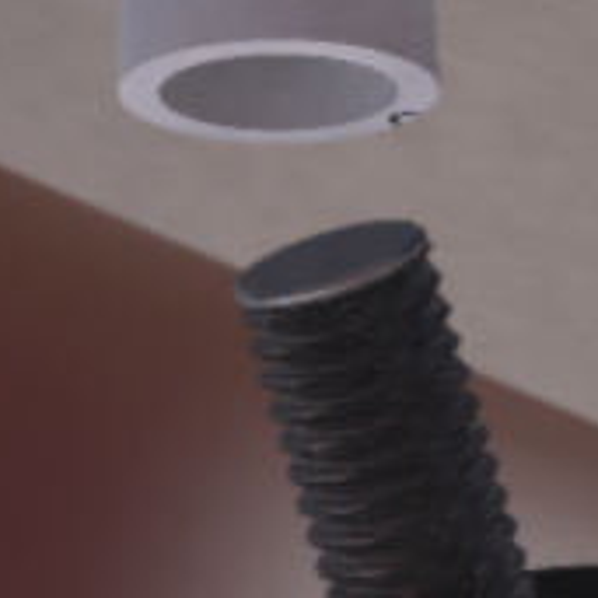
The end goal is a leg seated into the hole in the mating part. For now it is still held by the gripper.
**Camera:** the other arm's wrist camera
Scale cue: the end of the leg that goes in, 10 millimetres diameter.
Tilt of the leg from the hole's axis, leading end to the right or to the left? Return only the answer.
Left

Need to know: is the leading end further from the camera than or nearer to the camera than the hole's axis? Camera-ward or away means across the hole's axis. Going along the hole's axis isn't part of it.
Further

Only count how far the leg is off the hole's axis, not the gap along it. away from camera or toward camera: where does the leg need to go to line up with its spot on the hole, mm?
toward camera, 7.4 mm

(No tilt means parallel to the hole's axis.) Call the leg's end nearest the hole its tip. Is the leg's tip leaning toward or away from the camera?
It's leaning toward the camera.

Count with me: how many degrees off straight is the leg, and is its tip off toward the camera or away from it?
30 degrees, toward the camera.

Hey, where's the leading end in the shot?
(328, 255)

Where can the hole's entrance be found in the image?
(278, 93)

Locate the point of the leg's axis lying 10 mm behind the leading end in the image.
(387, 451)

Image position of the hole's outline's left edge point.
(158, 94)

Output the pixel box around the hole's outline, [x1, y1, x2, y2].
[158, 54, 398, 130]

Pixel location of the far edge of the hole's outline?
(279, 130)

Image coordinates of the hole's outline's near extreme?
(277, 54)

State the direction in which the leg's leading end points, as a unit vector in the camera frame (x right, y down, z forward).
[-0.29, -0.96, -0.08]

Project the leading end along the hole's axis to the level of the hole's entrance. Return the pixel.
(327, 141)
